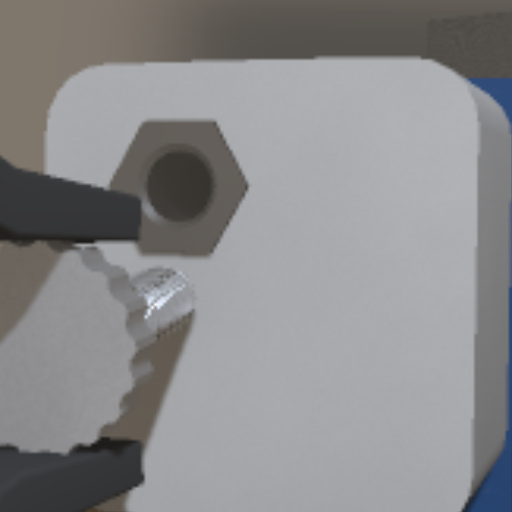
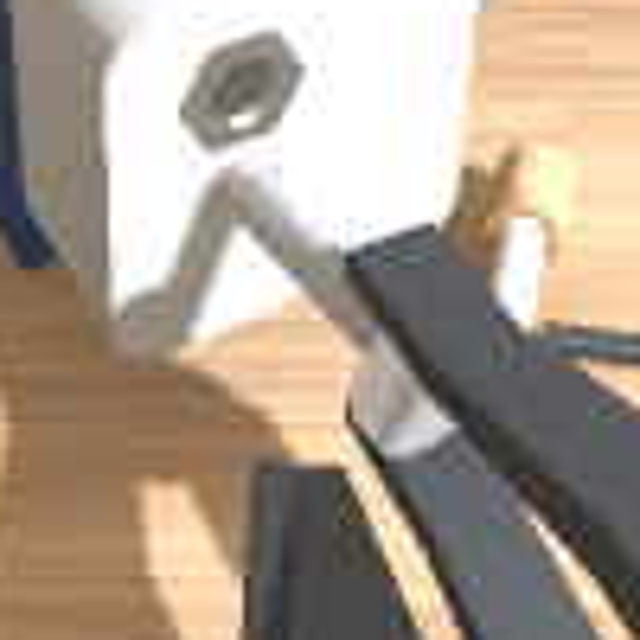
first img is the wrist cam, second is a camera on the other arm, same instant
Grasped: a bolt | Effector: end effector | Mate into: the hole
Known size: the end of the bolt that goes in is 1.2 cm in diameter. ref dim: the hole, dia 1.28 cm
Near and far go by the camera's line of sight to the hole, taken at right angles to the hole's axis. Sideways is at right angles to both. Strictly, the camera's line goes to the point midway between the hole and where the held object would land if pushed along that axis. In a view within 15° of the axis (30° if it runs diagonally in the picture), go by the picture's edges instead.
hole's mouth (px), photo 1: [176, 186]
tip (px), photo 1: [164, 298]
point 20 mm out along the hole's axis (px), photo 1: [127, 183]
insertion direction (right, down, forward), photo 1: [0.17, -0.04, 0.98]
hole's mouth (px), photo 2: [244, 93]
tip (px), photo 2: [245, 184]
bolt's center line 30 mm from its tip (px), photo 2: [342, 283]
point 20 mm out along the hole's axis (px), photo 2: [299, 156]
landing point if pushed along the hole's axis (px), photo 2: [239, 176]
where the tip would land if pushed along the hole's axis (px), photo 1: [170, 298]
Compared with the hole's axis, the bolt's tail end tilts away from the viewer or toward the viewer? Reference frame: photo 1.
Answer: toward
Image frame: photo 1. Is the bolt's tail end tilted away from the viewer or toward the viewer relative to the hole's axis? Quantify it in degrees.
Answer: toward, 6.1°
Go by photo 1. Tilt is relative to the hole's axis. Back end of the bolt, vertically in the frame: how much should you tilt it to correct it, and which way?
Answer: 3.0°, up
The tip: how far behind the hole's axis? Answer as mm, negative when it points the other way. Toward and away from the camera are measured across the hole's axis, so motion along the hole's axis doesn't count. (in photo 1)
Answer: 2.4
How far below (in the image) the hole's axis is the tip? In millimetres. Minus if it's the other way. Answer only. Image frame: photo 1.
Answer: 19.9
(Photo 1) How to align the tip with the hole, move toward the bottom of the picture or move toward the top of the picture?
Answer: up
